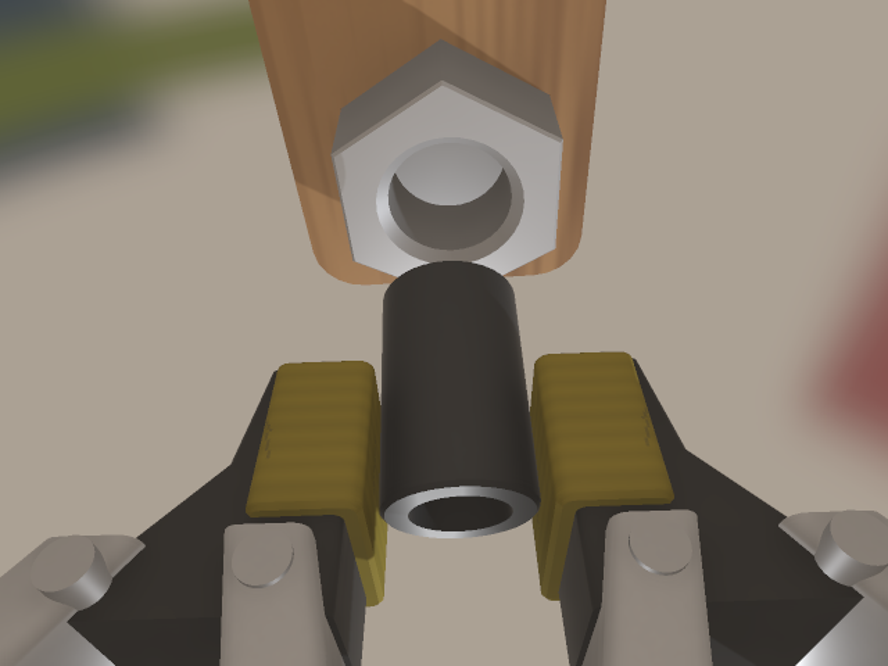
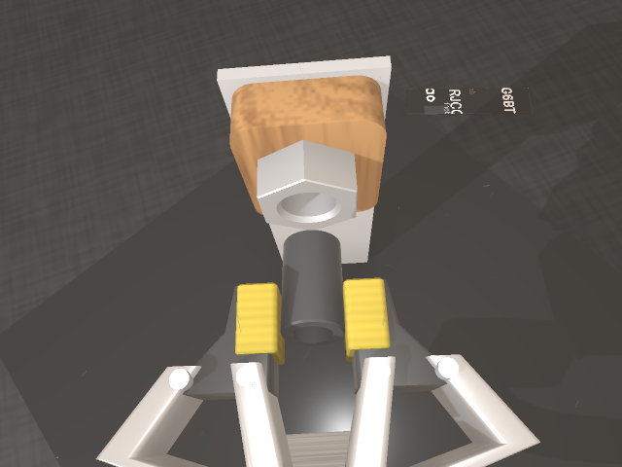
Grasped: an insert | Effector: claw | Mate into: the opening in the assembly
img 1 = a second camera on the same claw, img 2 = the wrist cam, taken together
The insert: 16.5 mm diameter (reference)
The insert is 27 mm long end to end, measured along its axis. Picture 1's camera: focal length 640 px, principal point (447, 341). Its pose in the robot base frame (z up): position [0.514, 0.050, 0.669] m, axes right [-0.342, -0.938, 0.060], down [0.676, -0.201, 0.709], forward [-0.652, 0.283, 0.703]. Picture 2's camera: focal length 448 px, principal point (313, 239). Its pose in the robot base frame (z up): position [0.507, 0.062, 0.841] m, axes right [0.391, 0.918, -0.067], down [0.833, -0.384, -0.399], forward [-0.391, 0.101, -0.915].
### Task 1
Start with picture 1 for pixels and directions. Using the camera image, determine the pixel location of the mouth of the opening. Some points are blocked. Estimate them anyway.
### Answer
(450, 206)

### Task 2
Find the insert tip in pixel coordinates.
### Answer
(448, 304)

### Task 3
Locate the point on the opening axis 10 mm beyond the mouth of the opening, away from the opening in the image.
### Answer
(451, 250)

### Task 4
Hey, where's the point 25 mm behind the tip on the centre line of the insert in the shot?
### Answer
(459, 497)

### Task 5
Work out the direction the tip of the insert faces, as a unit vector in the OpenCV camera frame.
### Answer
[-0.04, -0.83, 0.56]

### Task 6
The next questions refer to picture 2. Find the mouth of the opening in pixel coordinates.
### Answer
(309, 208)

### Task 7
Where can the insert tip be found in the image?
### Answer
(312, 246)

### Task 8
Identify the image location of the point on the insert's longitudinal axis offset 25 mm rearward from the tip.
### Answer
(312, 327)

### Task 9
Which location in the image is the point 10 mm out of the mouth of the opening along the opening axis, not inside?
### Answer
(310, 238)

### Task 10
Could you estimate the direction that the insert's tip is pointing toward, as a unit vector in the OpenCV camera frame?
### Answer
[-0.01, -0.82, 0.57]

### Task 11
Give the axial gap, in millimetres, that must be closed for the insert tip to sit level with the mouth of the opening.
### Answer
14.8 mm

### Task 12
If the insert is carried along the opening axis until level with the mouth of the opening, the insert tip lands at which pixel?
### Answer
(310, 201)

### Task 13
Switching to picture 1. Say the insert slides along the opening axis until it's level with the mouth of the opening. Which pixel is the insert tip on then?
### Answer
(446, 235)

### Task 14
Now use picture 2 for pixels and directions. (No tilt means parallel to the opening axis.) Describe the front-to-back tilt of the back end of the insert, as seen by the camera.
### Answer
Leaning toward the camera

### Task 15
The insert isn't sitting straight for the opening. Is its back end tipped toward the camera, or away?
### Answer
Toward

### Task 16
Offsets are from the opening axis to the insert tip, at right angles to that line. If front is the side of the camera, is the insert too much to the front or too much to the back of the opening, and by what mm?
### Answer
Too much to the front, 4.7 mm.

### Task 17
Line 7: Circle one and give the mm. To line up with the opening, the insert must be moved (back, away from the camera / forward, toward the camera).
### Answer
Back, away from the camera, 4.7 mm

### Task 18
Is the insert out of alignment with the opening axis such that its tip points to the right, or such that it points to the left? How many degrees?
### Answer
right, 1°

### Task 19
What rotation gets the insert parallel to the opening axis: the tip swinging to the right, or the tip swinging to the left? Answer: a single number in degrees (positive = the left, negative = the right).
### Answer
1
